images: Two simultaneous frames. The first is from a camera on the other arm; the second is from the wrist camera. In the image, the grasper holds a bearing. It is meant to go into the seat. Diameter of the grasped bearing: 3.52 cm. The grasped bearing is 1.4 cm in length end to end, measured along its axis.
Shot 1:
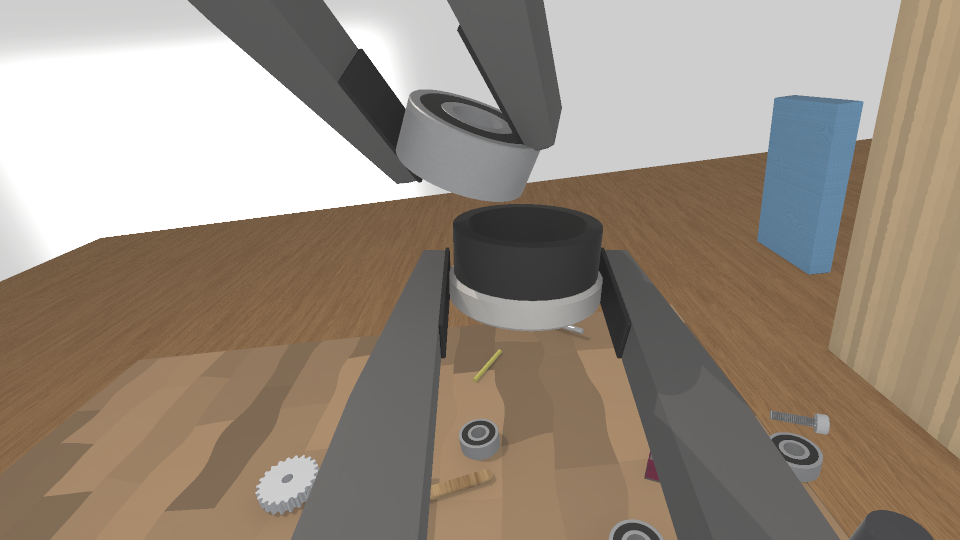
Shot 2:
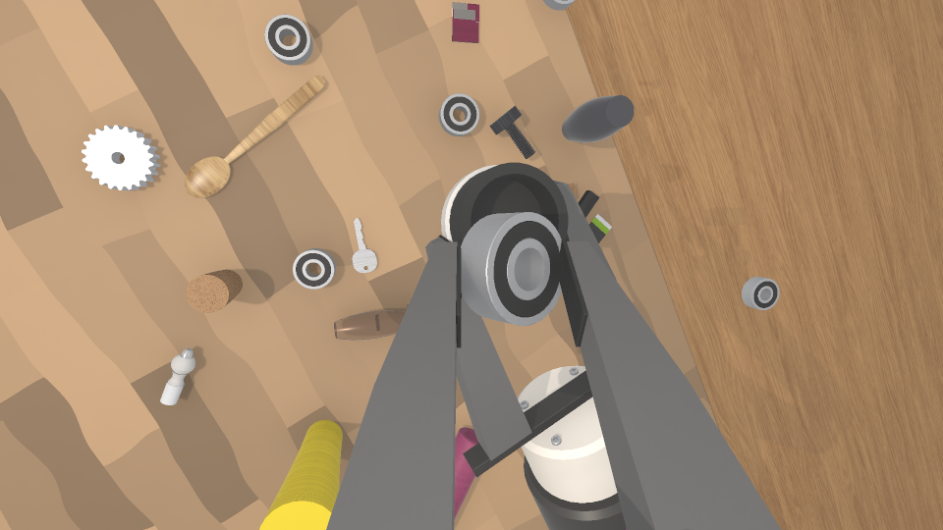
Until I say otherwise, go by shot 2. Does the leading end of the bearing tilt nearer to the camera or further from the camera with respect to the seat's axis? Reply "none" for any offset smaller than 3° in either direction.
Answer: Nearer
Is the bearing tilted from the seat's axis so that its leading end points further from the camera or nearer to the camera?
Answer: Nearer
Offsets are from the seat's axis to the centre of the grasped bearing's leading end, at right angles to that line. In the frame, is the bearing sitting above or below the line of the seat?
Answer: Below
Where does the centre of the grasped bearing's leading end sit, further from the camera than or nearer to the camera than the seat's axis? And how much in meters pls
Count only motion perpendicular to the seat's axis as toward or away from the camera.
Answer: Nearer, 0.013 m
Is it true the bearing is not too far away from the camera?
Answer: Yes
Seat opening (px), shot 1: (526, 222)
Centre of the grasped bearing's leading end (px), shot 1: (461, 167)
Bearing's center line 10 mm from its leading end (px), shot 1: (473, 132)
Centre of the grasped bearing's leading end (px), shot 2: (499, 266)
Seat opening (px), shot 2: (516, 221)
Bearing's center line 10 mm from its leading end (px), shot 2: (520, 268)
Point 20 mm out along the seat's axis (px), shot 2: (539, 220)
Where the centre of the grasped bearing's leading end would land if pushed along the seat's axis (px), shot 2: (482, 263)
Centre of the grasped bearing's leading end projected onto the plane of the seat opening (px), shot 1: (462, 230)
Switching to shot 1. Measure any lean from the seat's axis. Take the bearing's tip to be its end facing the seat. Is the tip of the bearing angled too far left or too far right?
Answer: Too far left
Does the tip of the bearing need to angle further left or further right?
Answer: Further right
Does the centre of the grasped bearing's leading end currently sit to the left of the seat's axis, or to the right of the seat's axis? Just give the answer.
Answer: Left
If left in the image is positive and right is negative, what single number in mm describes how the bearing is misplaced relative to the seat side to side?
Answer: +19 mm
